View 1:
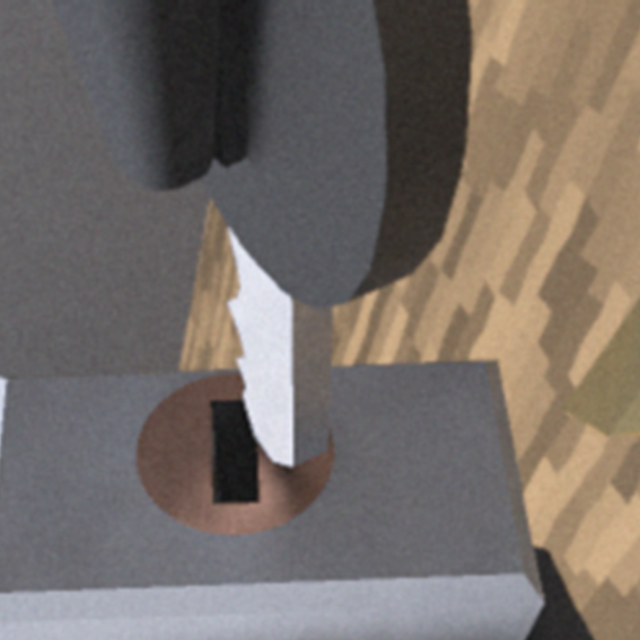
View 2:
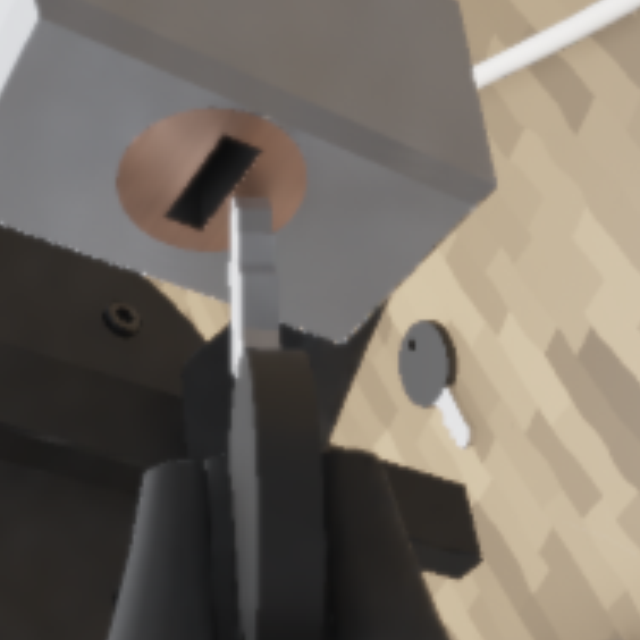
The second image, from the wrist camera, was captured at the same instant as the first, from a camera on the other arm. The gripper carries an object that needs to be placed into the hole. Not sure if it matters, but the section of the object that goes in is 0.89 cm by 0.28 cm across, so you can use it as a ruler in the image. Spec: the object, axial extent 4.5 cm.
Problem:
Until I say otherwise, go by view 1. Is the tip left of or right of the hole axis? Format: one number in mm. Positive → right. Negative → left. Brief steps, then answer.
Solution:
Tip at (280,440), hole at (234,450)
Gap along the axis ≈ 1.1 mm
Pushed straight in, it lands at (280,449)
Its miss has a component of 45.6 px right
Scale that way ≈ 13.31 px/mm
Offset = 45.6 / 13.31 = 3.4 mm
=> 3.4

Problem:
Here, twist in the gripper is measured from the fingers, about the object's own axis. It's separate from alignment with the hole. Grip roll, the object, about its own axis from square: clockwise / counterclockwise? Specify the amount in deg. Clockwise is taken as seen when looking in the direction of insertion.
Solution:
clockwise, 7°

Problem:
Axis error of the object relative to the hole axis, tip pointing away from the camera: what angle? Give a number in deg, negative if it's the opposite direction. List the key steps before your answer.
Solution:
If it were straight, the object would be seen about 37° from end-on
It's seen about 38° from end-on
Its tail end leans 38 - 37 = 1° away from the camera, so its tip points towards the camera
=> -1

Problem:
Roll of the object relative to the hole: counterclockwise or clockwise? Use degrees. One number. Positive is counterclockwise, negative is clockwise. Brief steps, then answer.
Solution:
Across its tip, its midline runs from (264,448) to (296,432)
Matched to the hole, that would run from (261,441) to (299,439)
So it's rolled about 26° counterclockwise
=> 26

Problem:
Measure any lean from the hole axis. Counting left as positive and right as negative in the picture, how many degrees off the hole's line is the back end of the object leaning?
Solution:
2°
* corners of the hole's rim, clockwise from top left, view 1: (210,400), (256,398), (260,503), (212,505)
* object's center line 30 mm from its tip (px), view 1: (267,47)
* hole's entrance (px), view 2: (212,184)
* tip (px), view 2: (250,209)
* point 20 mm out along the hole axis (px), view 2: (223,388)
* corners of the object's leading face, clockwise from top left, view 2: (233,196), (268,197), (266,222), (231,221)
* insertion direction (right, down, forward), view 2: [-0.05, -0.86, 0.51]
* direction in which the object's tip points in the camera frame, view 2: [-0.03, -0.85, 0.53]
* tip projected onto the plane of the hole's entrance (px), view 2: (249,199)
